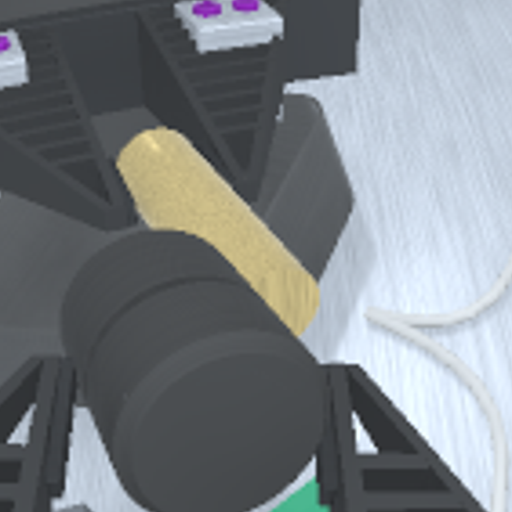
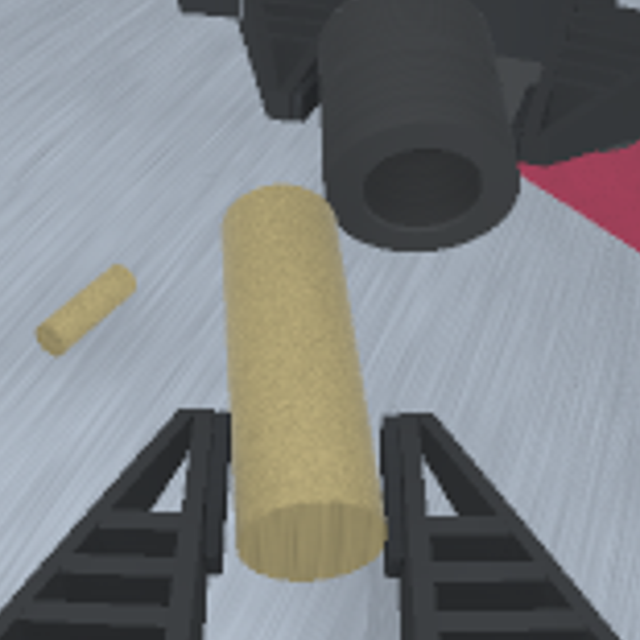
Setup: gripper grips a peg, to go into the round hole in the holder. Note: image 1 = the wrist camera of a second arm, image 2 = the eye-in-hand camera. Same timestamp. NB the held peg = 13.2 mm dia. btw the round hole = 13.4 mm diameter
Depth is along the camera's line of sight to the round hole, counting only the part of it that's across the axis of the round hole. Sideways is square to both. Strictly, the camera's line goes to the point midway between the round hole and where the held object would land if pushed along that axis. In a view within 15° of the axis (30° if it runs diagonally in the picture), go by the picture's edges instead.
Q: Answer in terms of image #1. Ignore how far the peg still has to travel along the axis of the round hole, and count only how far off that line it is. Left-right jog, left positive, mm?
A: 12.1 mm

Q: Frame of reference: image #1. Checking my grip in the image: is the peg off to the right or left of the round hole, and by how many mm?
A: Right, 12.1 mm

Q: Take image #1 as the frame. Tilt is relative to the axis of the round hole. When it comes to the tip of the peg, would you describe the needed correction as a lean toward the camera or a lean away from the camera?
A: Toward

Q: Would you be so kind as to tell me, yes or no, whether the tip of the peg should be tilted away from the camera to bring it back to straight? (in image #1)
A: No

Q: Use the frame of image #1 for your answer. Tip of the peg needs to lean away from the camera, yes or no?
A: No

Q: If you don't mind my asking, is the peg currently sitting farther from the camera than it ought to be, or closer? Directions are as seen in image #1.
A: farther

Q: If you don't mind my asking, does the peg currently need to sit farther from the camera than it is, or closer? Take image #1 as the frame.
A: closer

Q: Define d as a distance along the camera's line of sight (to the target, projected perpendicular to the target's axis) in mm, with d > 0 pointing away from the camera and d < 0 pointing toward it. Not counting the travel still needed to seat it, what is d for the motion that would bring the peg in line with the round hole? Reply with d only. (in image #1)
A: -11.6
